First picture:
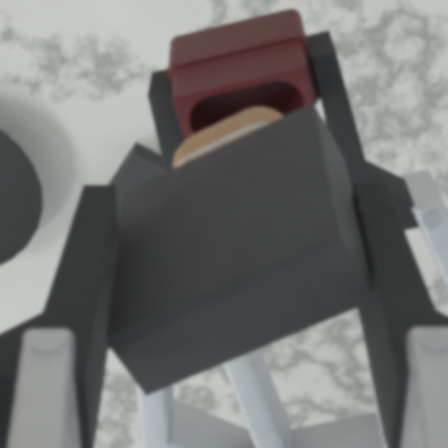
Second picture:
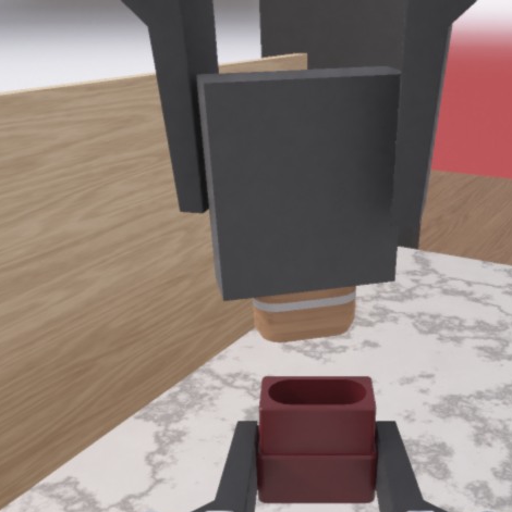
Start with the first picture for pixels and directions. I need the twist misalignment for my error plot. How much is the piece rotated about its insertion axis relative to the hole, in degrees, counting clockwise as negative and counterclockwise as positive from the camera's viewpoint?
14°

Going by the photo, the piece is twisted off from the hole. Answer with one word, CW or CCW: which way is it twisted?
CCW

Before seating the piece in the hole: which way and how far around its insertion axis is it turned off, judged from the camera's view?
counterclockwise 14°

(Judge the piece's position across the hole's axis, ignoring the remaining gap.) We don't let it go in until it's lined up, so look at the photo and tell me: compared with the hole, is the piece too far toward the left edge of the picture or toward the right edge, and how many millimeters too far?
Toward the left edge, 3.7 mm

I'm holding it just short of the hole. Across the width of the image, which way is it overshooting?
To the left.

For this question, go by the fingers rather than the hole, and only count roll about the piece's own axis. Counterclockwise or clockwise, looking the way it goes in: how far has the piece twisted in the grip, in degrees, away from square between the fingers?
counterclockwise, 28 degrees

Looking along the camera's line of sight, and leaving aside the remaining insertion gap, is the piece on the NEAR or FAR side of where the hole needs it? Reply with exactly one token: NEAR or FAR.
NEAR

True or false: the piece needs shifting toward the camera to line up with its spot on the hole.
False
